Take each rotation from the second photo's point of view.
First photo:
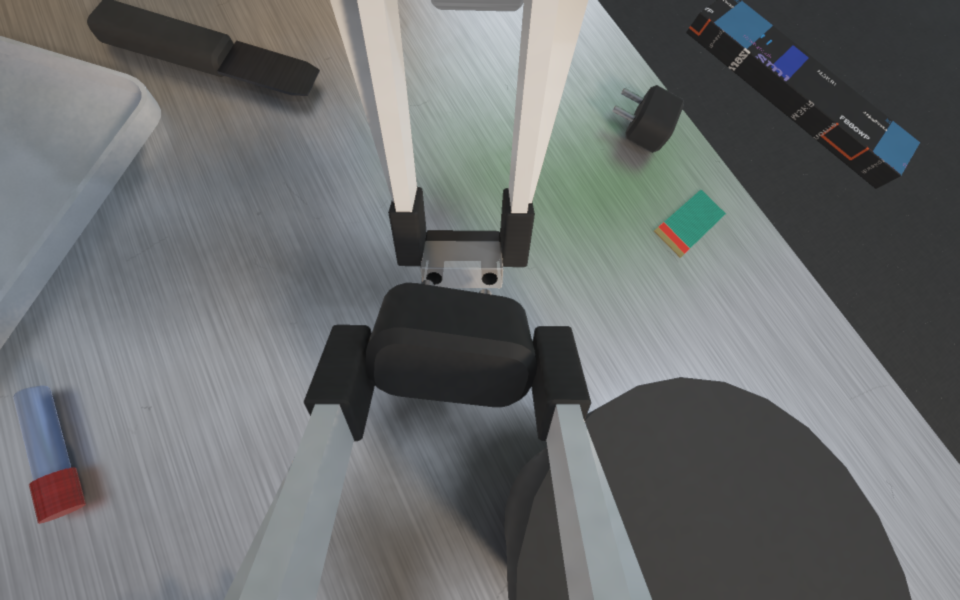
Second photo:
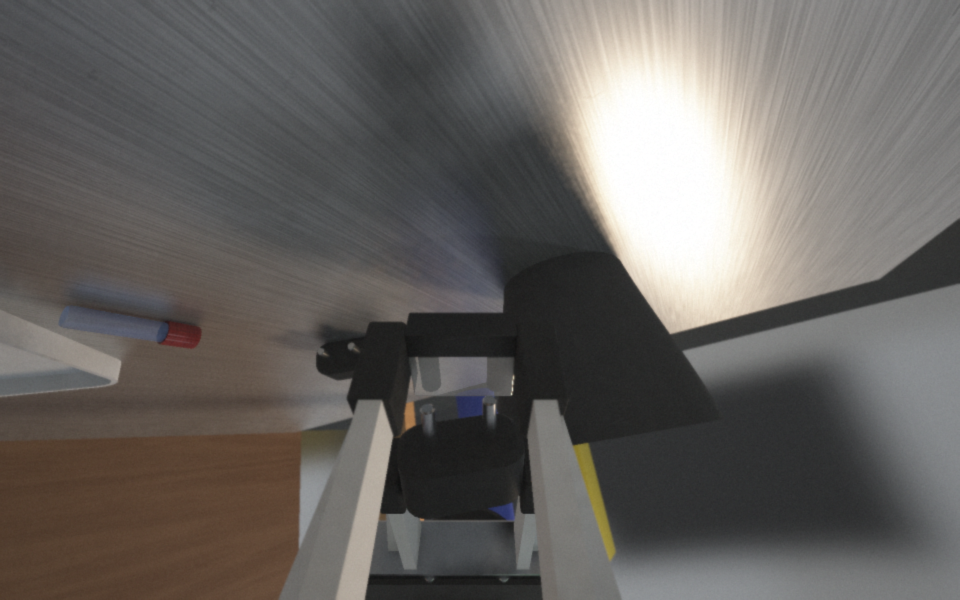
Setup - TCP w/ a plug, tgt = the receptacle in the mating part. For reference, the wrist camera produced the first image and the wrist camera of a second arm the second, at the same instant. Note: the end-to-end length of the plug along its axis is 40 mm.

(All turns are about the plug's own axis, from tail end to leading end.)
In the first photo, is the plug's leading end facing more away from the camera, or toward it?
Away
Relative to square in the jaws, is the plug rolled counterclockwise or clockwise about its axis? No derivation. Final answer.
Counterclockwise
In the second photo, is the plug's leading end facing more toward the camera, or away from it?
Toward
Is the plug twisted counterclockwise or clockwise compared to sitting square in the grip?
Counterclockwise
